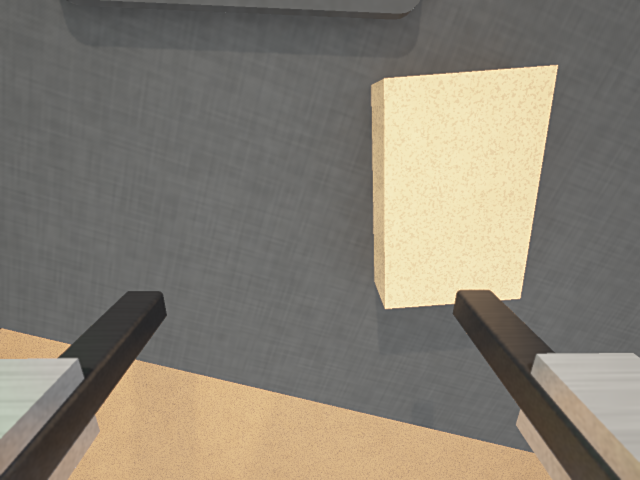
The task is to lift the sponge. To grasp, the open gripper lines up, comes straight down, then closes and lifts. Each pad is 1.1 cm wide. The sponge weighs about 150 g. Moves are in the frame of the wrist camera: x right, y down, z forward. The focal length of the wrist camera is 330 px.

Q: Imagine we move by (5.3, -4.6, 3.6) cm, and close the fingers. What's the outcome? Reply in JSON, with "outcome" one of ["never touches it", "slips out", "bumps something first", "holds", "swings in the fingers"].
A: {"outcome": "holds"}

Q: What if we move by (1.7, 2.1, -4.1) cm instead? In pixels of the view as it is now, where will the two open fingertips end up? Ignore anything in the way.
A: (156, 430) and (595, 423)
